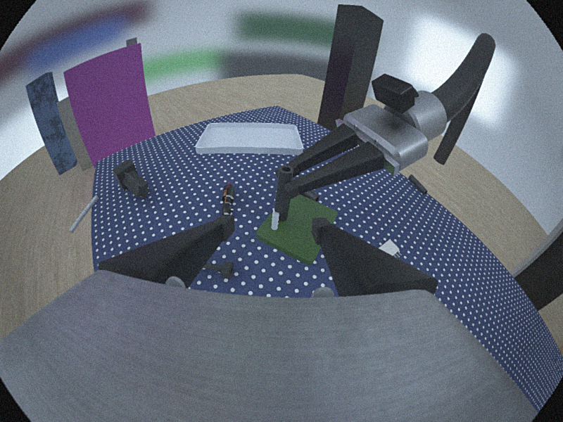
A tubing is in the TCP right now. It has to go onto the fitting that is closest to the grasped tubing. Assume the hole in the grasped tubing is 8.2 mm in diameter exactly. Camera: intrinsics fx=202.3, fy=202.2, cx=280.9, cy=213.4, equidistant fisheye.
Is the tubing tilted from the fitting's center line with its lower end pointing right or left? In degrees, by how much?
1° left
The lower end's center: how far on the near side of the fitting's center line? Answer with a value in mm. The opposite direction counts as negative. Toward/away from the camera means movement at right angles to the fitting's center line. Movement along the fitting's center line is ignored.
-1
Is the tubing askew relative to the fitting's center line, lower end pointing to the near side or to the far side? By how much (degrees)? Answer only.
1° to the near side
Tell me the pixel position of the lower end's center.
(280, 208)
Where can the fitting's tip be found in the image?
(276, 210)
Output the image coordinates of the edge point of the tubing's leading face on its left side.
(274, 208)
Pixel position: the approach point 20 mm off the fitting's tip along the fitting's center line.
(277, 197)
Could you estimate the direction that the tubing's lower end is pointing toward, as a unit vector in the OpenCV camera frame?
[-0.11, 0.69, 0.72]
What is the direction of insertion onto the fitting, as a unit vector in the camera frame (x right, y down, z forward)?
[-0.09, 0.68, 0.73]
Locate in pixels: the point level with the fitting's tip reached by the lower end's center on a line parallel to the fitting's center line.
(280, 210)
